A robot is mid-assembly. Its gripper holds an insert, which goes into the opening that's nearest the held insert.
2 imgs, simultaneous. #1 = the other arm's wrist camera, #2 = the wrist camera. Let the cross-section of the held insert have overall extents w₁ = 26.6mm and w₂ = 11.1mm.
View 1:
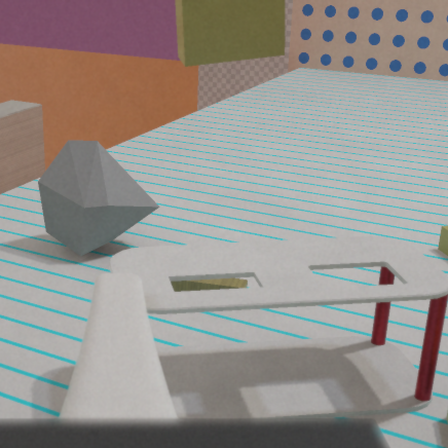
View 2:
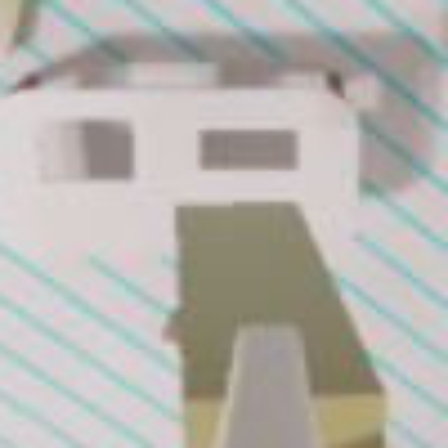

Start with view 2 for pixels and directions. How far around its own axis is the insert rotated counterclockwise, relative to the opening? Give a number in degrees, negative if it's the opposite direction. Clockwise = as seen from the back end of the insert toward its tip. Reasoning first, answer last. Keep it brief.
Across its tip, its midline runs from [175, 228] to [296, 225]
Matched to the opening, that would run from [175, 229] to [296, 225]
So it's rolled about 0°
=> 0

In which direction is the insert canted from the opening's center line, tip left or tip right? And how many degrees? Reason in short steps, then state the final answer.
Tip at [236, 227]
50 mm back along its center line: [253, 299]
If it were straight, that would be at [229, 315]
The difference has a component of 24.1 px right
At about 5.61 px/mm, that's 24.1 / 5.61 = 4.3 mm
Its back end leans asin(4.3 / 50) = 5° that way, so its tip points left
=> Left, 5°

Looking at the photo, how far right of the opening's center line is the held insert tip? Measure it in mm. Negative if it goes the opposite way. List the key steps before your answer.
Tip at [236, 227], opening at [248, 150]
Gap along the axis ≈ 66.3 mm
Pushed straight in, it lands at [242, 150]
Its miss has a component of 5.7 px left
Scale that way ≈ 3.67 px/mm
Offset = 5.7 / 3.67 = 1.6 mm
=> -1.6

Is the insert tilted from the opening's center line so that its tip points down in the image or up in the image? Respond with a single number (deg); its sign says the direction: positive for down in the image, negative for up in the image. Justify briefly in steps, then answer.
Tip at [236, 227]
50 mm back along its center line: [253, 299]
If it were straight, that would be at [229, 315]
The difference has a component of 16.1 px up in the image
At about 5.19 px/mm, that's 16.1 / 5.19 = 3.1 mm
Its back end leans asin(3.1 / 50) = 4° that way, so its tip points down in the image
=> 4
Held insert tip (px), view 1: [230, 56]
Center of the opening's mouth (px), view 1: [215, 281]
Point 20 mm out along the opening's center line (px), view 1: [217, 219]
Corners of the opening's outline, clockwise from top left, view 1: [168, 276], [254, 272], [263, 287], [174, 291]
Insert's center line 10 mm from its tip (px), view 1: [229, 17]
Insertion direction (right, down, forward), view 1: [0.01, 0.90, 0.43]
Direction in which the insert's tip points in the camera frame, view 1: [0.09, 0.87, 0.49]
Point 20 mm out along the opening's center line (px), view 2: [247, 170]
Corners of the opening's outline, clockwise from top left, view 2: [198, 129], [297, 129], [297, 170], [199, 170]
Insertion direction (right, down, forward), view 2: [0.00, -0.39, 0.92]
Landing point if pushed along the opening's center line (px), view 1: [220, 281]

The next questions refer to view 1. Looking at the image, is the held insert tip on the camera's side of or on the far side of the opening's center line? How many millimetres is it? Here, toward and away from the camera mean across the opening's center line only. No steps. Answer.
Far side, 0.4 mm

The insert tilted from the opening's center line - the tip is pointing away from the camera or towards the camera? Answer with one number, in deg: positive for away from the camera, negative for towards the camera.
5

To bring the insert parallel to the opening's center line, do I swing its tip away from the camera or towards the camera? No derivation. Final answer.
Towards
